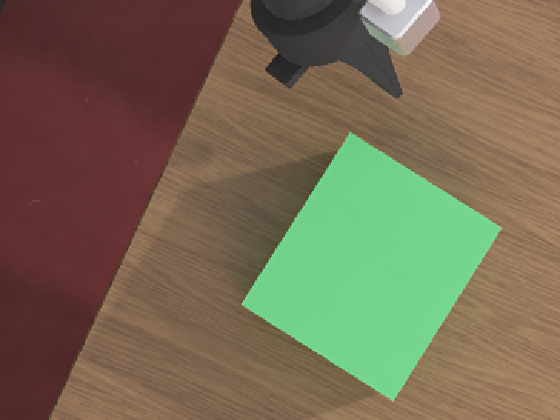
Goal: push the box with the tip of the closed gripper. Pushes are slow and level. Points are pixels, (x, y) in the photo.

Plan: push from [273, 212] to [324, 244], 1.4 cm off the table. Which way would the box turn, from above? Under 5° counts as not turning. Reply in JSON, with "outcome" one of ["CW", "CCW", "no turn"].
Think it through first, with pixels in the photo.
In the photo, it goes mostly right.
The center of mass is at [367, 268].
The push's line passes through the center of mass.
Pushing right, through the center of mass, slides it with almost no turn.
Answer: {"outcome": "no turn"}
